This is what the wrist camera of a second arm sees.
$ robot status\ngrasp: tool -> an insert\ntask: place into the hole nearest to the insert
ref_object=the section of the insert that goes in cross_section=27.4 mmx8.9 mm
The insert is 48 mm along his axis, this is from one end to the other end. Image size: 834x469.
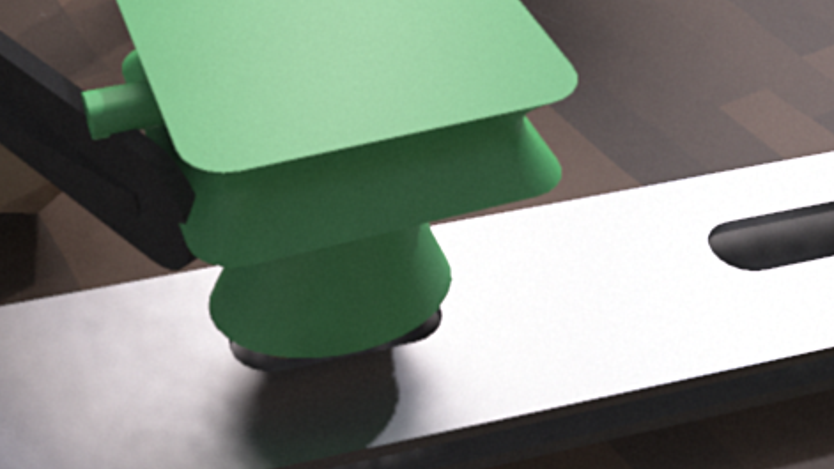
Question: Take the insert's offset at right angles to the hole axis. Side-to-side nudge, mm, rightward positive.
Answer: 0.7 mm
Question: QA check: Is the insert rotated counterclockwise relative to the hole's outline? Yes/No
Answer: Yes
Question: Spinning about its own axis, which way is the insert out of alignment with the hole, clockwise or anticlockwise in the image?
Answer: It's out anticlockwise.
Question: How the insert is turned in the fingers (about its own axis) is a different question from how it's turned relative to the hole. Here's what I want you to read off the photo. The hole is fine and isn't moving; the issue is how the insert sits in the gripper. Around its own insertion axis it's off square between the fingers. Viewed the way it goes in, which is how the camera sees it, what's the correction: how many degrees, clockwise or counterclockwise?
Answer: 26 degrees counterclockwise
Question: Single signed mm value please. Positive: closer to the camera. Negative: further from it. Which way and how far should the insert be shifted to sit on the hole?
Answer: -2.2
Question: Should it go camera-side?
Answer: No.
